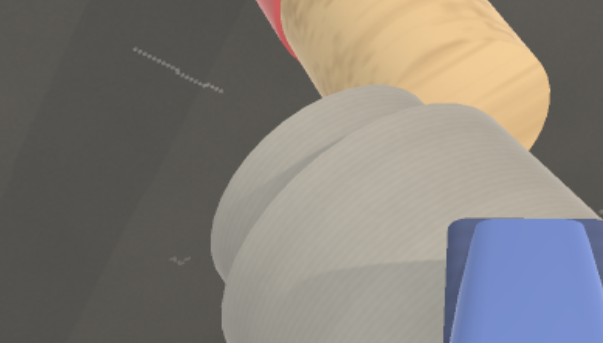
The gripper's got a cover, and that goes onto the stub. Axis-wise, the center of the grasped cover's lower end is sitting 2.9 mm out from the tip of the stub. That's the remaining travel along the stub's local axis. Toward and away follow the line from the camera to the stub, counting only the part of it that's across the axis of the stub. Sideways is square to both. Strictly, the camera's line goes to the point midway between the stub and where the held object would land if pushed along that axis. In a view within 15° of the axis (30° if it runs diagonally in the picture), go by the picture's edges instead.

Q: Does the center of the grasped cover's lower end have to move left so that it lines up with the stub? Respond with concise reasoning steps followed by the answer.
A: Leading end at (328, 195), stub at (460, 128)
Gap along the axis ≈ 2.9 mm
Pushed straight on, it lands at (317, 177)
Its miss has a component of 146.8 px left
Scale that way ≈ 9.58 px/mm
Offset = 146.8 / 9.58 = 15.3 mm
Final answer: no
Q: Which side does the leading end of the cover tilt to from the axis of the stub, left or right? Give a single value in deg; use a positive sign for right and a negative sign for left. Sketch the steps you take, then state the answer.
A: Leading end at (328, 195)
10 mm back along its center line: (385, 258)
If it were straight, that would be at (366, 262)
The difference has a component of 16.8 px right
At about 10.41 px/mm, that's 16.8 / 10.41 = 1.6 mm
Its back end leans asin(1.6 / 10) = 9° that way, so its leading end points left
Final answer: -9
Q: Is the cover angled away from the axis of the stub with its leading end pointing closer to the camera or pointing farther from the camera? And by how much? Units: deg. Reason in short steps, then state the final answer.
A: Leading end at (328, 195)
10 mm back along its center line: (385, 258)
If it were straight, that would be at (366, 262)
The difference has a component of 9.0 px farther from the camera
At about 6.65 px/mm, that's 9.0 / 6.65 = 1.4 mm
Its back end leans asin(1.4 / 10) = 8° that way, so its leading end points closer to the camera
Final answer: 8° closer
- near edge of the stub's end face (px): (424, 62)
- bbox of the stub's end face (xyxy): [366, 40, 549, 206]
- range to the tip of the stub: 11.8 cm
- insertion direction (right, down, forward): [-0.44, -0.68, 0.58]
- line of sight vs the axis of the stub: 47°
